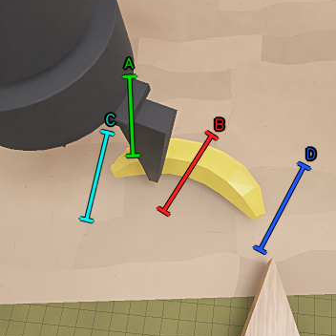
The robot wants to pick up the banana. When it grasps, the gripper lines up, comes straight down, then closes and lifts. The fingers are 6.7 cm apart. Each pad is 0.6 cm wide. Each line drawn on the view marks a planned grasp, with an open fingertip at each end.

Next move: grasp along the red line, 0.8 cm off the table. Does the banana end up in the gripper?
Yes
